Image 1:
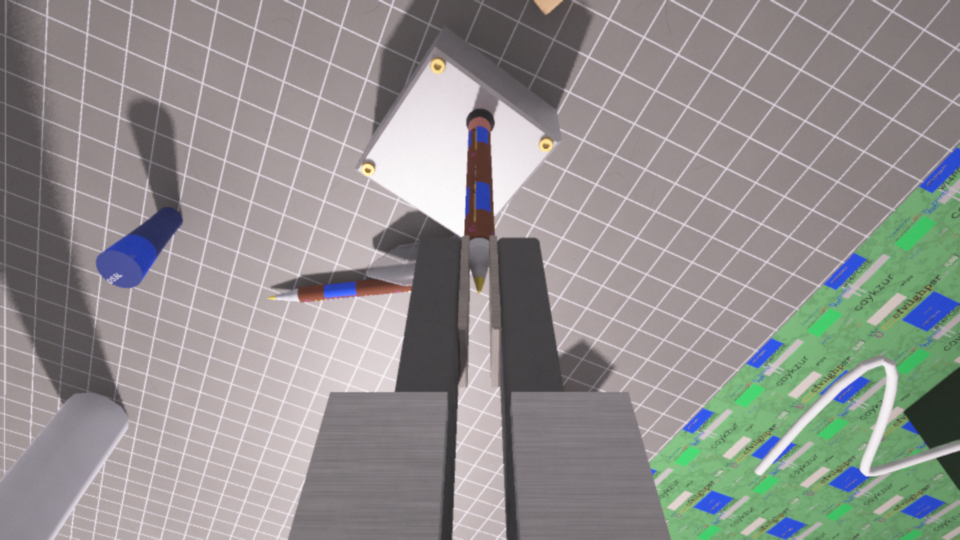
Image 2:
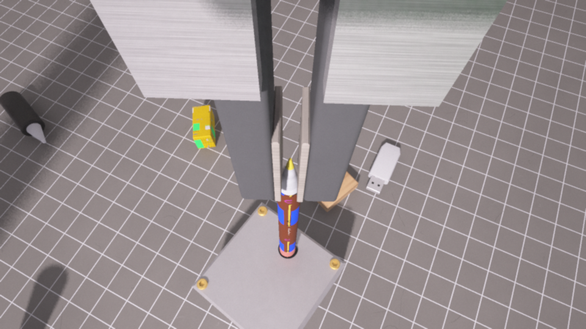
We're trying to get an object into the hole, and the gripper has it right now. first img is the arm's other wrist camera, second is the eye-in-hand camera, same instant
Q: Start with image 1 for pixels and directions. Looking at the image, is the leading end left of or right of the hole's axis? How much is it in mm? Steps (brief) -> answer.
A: Leading end at x=479, y=127, hole at x=480, y=122
Gap along the axis ≈ 2.9 mm
Pushed straight in, it lands at x=479, y=124
Its miss has a component of 0.4 px left
Scale that way ≈ 2.13 px/mm
Offset = 0.4 / 2.13 = 0.2 mm
Final answer: left, 0.2 mm
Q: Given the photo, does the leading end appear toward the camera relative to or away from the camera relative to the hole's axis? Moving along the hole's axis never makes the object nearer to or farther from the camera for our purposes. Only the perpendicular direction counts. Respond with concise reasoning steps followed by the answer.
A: Image 1: leading end at x=479, y=127, hole at x=480, y=122
Image 2: leading end at x=287, y=249, hole at x=288, y=248
Let g be the gap along the axis, d the offset away from image 1's camera, and s the offset to the right in image 1
s ≈ -0.2 mm
In image 1 it looks 2.1 mm out along the axis: 0.34 g + 0.94 d = 2.1
In image 2 it looks -0.3 mm out along the axis: 0.23 g - 0.92 d - 0.32 s = -0.3
Solving: g = 3.0 mm, d = 1.1 mm
Final answer: away
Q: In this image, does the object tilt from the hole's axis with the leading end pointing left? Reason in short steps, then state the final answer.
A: Leading end at x=479, y=127
50 mm back along its center line: x=479, y=171
If it were straight, that would be at x=473, y=172
The difference has a component of 6.0 px right
At about 2.52 px/mm, that's 6.0 / 2.52 = 2.4 mm
Its rear end leans asin(2.4 / 50) = 3° that way, so its leading end points left
Final answer: yes
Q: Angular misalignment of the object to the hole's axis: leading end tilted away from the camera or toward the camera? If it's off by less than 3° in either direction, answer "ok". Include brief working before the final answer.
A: Leading end at x=479, y=127
50 mm back along its center line: x=479, y=171
If it were straight, that would be at x=473, y=172
The difference has a component of 1.6 px toward the camera
At about 2.32 px/mm, that's 1.6 / 2.32 = 0.7 mm
Its rear end leans asin(0.7 / 50) = 1° that way, so its leading end points away from the camera
Final answer: ok
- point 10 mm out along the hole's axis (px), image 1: x=479, y=130
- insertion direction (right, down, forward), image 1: [0.05, -0.55, 0.83]
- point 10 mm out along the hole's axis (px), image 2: x=287, y=245
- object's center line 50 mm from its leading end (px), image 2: x=288, y=227
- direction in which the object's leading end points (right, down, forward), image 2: [-0.02, 0.44, 0.90]
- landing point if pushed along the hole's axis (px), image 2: x=287, y=250
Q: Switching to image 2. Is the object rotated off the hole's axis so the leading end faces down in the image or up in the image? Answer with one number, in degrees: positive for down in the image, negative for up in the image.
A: 0
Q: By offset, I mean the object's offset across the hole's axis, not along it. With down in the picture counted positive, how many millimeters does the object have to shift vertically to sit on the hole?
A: -1.1 mm
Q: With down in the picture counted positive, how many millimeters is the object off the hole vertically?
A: 1.1 mm
